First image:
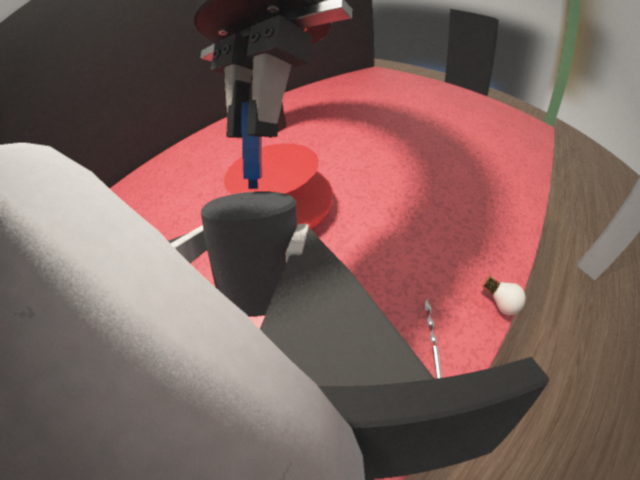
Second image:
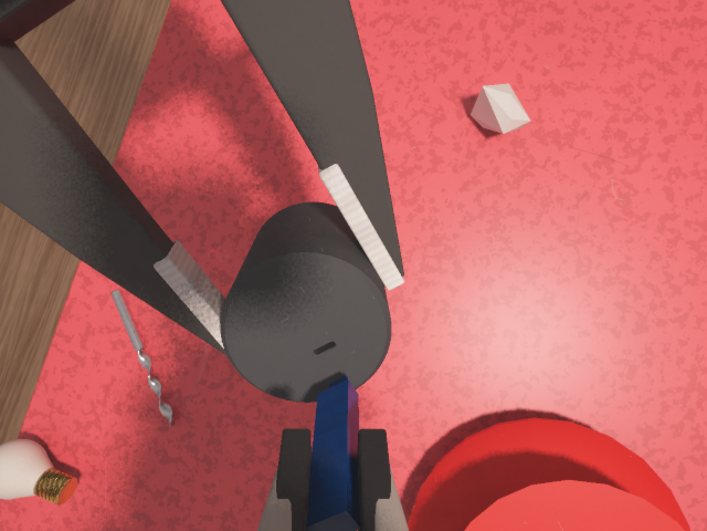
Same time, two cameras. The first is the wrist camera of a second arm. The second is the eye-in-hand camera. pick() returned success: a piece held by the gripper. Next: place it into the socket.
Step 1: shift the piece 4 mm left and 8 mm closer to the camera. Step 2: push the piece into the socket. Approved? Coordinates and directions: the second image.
Yes. It's already straight, so go ahead.
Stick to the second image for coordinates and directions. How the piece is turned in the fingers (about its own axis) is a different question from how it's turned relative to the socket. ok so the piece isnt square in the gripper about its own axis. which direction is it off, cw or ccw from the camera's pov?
ccw
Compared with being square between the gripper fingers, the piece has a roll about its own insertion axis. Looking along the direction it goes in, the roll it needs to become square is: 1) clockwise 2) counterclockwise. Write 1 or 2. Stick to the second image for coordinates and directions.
1
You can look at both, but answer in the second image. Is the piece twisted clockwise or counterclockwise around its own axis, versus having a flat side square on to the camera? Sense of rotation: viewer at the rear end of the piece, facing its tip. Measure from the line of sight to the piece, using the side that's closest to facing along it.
counterclockwise
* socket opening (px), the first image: (247, 198)
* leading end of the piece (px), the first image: (253, 189)
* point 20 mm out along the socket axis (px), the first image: (244, 155)
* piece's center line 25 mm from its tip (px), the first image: (251, 139)
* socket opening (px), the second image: (324, 348)
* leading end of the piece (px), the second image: (338, 380)
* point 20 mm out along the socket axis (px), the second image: (321, 398)
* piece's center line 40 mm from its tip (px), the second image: (333, 514)
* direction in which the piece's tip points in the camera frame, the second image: [0.00, -0.39, 0.92]
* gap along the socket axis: 2 mm
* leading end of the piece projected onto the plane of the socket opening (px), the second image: (338, 375)
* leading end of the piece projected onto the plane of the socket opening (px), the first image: (253, 193)
